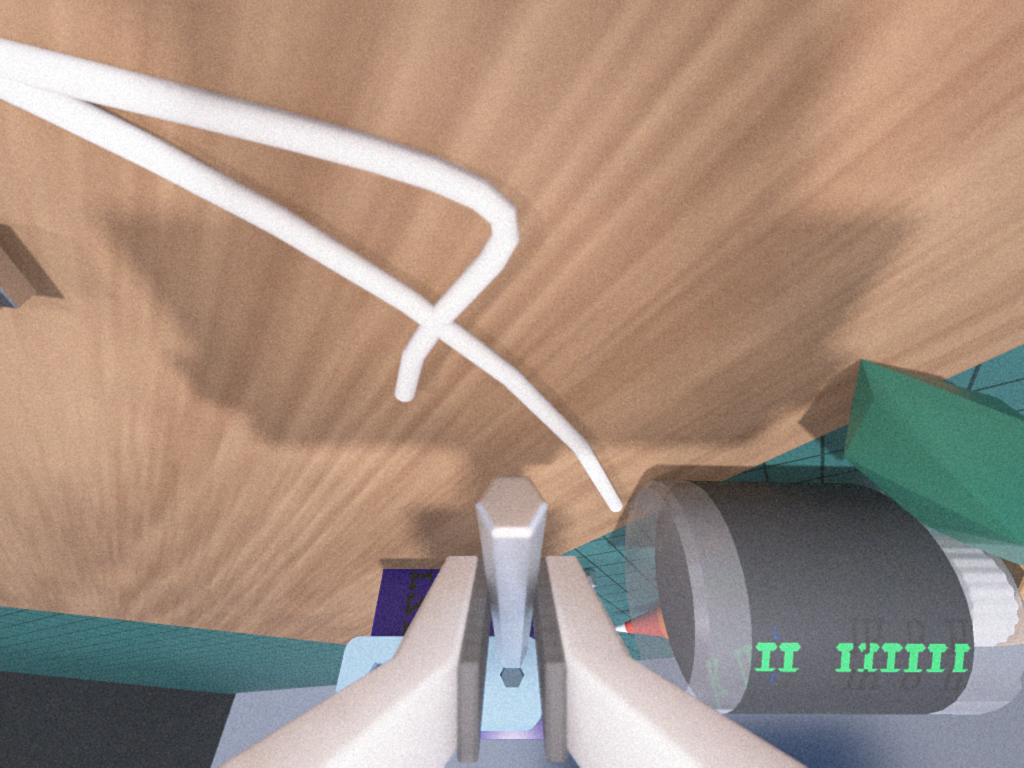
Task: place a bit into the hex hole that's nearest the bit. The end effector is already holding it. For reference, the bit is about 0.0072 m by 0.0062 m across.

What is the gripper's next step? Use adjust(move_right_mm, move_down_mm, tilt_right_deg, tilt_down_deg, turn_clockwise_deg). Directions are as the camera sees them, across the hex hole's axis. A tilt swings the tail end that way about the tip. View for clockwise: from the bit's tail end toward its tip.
adjust(0.0, 0.0, 0, 0, 0)
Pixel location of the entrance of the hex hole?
(512, 674)
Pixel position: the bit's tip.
(512, 653)
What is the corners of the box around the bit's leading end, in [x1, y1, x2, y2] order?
[500, 640, 524, 666]
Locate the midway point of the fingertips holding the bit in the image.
(512, 586)
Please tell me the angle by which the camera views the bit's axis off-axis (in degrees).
9°
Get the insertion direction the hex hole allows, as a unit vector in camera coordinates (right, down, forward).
[0.00, 0.66, 0.76]
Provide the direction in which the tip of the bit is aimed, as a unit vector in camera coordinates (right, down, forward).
[0.00, 0.66, 0.75]
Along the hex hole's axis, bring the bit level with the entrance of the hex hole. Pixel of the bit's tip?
(512, 674)
